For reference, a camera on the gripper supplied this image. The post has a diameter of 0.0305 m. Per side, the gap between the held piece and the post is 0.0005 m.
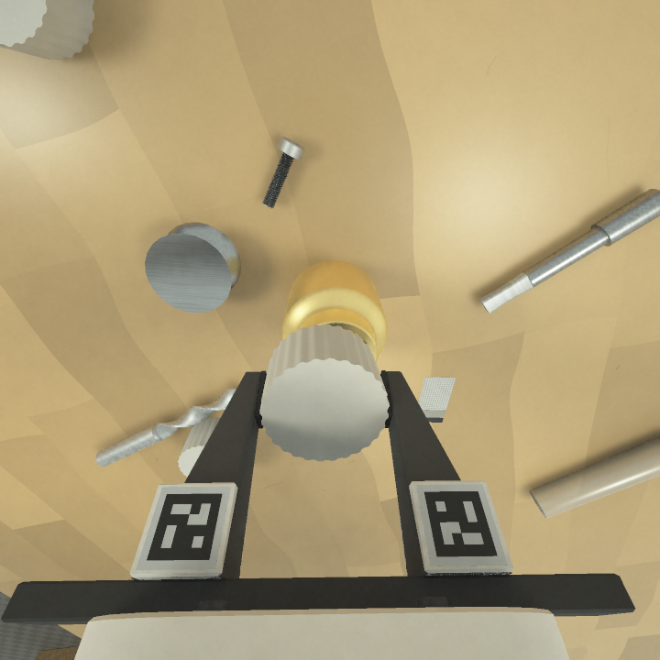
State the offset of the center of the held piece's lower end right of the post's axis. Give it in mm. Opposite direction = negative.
-4.9

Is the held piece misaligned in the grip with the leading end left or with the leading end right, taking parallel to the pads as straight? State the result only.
left

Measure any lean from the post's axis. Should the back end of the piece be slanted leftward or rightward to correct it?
It should be slanted leftward.

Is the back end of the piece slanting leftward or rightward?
It slants rightward.

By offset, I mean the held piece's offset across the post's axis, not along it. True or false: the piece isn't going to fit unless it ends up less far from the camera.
False

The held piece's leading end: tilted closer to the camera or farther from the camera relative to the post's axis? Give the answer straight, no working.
farther

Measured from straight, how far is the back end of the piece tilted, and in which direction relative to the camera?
5°, toward the camera
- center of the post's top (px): x=336, y=357
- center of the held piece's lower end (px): x=322, y=372
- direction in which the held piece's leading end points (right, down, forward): [-0.06, -0.43, 0.90]
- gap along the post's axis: 11.6 mm
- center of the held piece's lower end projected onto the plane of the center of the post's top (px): x=322, y=352
